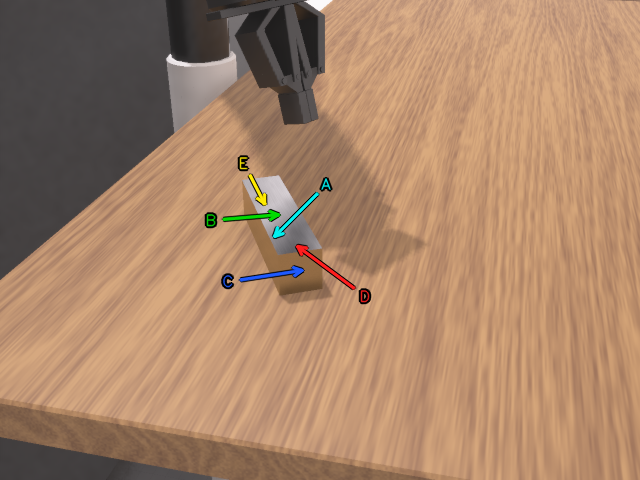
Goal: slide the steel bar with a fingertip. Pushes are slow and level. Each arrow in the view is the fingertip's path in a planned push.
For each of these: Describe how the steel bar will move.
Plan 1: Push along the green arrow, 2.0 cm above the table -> It slides, and turns clockwise by about 25° (seen from above).
